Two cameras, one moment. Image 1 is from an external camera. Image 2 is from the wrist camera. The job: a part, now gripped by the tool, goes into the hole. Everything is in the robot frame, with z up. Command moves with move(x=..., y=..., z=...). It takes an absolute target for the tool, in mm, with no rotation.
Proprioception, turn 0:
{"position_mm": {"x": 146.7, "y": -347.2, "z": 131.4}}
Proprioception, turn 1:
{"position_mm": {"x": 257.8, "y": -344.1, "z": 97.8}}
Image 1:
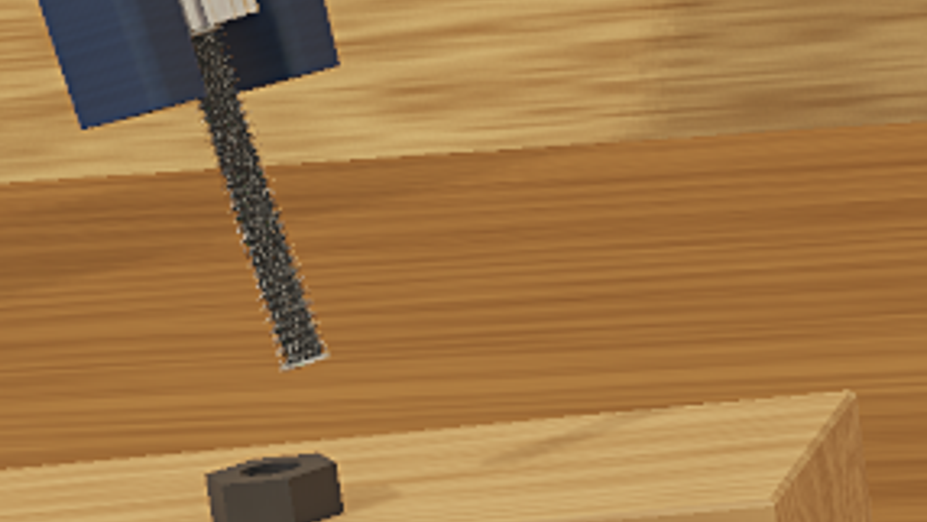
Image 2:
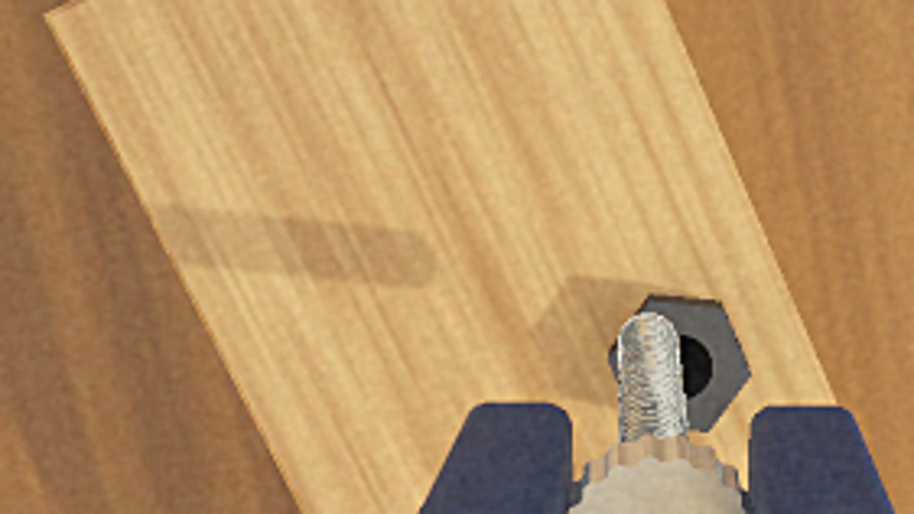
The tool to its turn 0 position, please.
move(x=146.7, y=-347.2, z=131.4)
